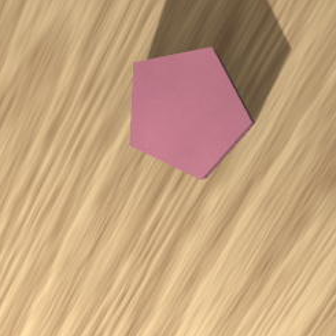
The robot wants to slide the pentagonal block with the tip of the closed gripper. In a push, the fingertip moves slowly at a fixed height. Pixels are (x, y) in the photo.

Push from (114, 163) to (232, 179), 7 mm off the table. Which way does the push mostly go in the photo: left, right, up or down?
right

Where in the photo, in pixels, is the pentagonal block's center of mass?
(189, 113)

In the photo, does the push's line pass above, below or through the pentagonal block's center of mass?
Below it

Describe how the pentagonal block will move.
It slides, and turns counterclockwise by about 15° (seen from above).
